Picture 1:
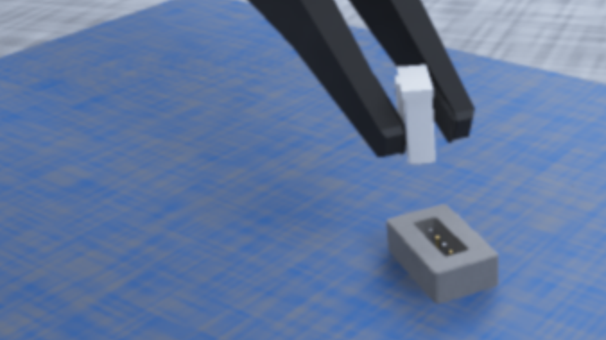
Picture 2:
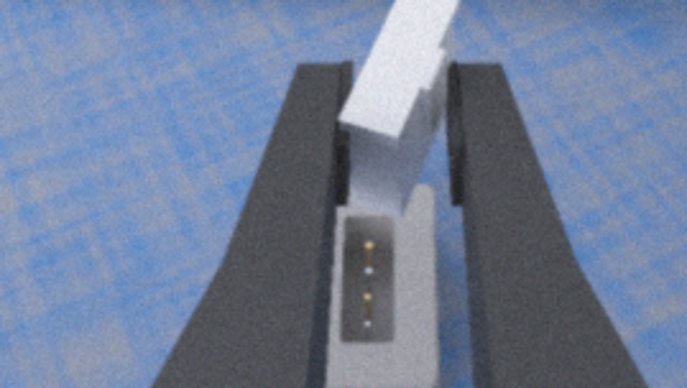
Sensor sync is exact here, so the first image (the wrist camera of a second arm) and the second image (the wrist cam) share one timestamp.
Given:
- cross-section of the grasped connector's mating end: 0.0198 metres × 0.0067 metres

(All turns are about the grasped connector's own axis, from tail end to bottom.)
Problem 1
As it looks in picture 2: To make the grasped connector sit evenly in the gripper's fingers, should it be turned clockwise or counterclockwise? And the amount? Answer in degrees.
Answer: counterclockwise, 21°
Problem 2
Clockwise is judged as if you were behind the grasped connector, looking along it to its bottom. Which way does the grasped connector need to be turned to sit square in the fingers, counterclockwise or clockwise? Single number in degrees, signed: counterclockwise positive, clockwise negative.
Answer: 21
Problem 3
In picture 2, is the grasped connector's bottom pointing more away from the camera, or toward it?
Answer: away
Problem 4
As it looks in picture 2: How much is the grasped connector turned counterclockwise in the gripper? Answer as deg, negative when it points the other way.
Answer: -21
